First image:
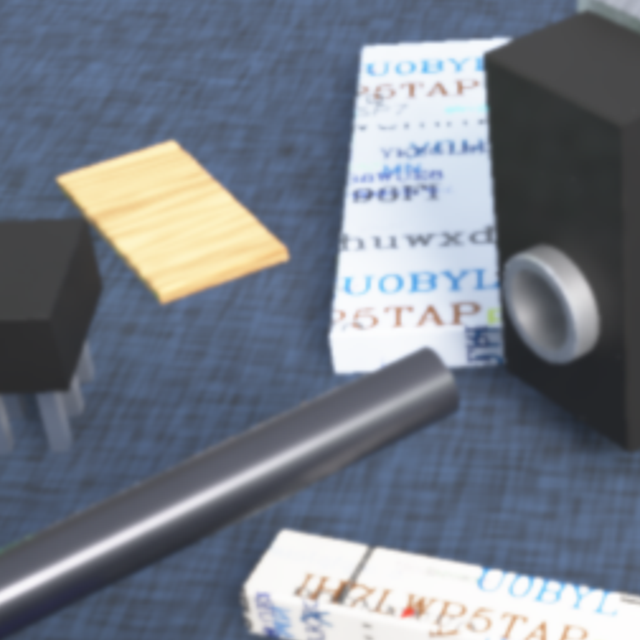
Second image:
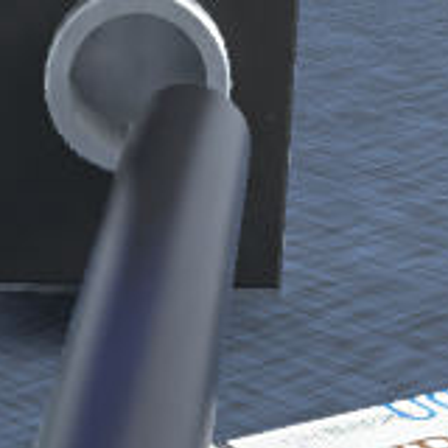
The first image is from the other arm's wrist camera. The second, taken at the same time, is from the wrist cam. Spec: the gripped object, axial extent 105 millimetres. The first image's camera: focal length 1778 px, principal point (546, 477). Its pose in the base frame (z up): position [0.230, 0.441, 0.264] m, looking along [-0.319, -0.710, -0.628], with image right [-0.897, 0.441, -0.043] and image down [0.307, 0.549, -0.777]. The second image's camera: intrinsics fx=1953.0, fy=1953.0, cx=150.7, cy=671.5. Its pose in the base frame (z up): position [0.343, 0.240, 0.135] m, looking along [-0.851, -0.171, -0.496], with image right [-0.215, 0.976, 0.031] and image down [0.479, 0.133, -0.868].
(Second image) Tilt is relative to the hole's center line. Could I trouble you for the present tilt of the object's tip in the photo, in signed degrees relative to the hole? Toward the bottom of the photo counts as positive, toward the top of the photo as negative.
-4.2°

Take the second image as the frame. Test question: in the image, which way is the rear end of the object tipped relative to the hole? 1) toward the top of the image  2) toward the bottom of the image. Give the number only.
2

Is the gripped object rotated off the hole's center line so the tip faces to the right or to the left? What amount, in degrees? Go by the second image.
6.6 degrees right

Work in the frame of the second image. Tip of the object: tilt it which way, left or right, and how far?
6.6° to the left

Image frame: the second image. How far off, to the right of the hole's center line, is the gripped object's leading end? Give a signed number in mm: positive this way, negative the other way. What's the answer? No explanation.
+4.7

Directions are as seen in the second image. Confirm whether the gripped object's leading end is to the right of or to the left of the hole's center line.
right
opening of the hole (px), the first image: (539, 310)
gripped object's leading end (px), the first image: (439, 379)
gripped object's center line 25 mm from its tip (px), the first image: (316, 440)
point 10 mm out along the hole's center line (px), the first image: (497, 331)
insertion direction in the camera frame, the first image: [0.76, -0.43, 0.48]
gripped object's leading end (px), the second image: (188, 146)
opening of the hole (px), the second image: (137, 85)
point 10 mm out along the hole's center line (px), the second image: (139, 106)
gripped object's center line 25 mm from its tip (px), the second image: (169, 234)
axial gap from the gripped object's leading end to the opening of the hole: 26.8 mm
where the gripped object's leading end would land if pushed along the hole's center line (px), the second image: (178, 85)
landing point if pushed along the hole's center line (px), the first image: (555, 320)

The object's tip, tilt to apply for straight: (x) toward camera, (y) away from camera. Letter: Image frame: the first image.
y
